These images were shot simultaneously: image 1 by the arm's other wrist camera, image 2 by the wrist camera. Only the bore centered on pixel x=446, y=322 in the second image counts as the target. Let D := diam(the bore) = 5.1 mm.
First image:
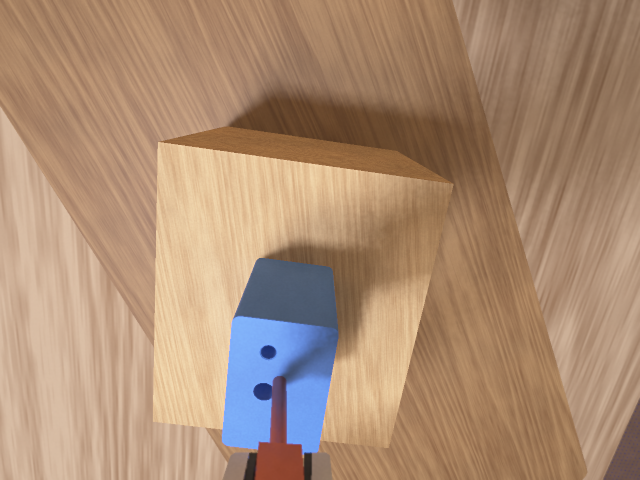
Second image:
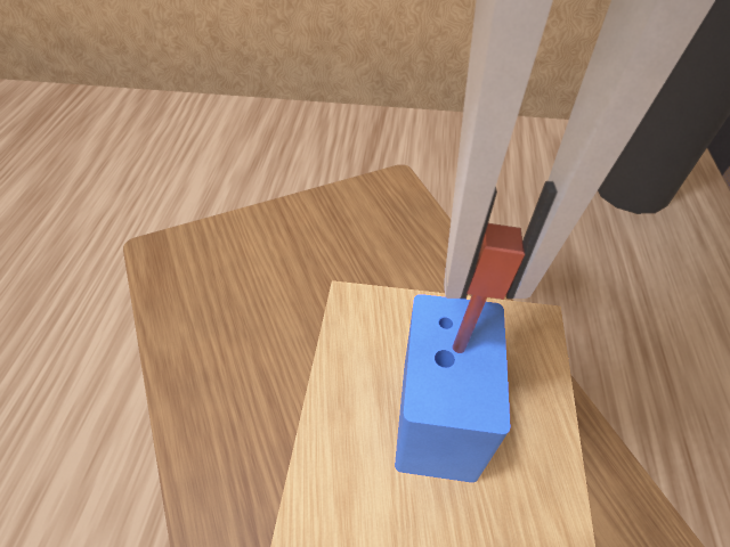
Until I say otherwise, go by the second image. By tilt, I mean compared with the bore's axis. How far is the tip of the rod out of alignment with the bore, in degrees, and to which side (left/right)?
3 degrees, left
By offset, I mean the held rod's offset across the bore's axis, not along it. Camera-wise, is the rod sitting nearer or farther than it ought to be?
nearer
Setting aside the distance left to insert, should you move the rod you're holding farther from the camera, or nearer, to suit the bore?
Farther
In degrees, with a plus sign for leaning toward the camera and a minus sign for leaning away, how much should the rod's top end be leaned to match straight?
+5°
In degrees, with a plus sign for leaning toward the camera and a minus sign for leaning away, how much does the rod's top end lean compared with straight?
-5°
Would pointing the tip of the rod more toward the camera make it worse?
Yes
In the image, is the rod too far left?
No
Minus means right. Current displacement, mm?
-7 mm
